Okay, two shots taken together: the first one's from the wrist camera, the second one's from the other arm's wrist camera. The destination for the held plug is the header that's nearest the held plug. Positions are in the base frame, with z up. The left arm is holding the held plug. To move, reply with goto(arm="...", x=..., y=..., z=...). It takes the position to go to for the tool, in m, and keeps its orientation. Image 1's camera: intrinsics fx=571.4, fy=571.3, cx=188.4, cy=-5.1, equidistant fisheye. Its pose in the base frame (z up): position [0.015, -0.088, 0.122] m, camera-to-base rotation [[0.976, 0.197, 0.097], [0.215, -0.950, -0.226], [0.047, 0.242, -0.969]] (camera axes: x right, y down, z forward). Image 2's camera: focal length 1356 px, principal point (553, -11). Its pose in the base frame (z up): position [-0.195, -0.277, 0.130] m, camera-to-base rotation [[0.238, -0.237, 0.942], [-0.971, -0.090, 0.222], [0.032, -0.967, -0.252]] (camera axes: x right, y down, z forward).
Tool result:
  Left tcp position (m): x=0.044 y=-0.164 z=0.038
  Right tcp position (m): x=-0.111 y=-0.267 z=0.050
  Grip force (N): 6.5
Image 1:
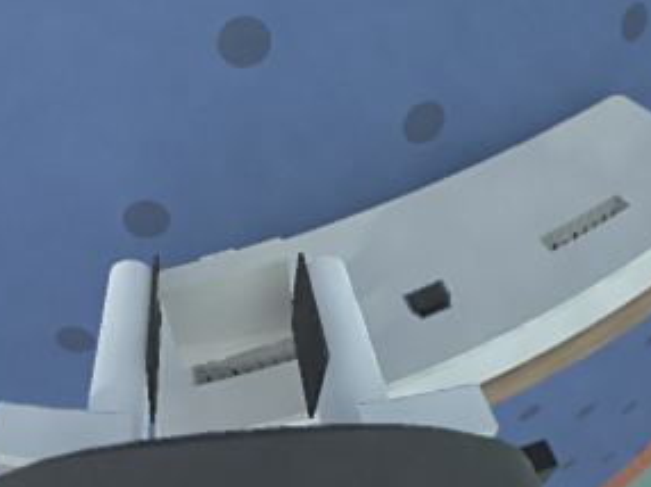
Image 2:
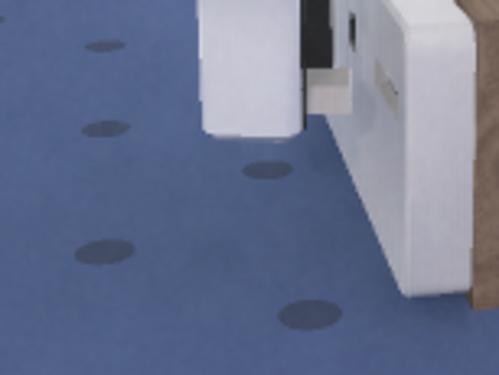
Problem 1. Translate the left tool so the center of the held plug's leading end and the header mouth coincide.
goto(arm="left", x=0.048, y=-0.170, z=0.038)
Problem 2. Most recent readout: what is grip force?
6.5 N
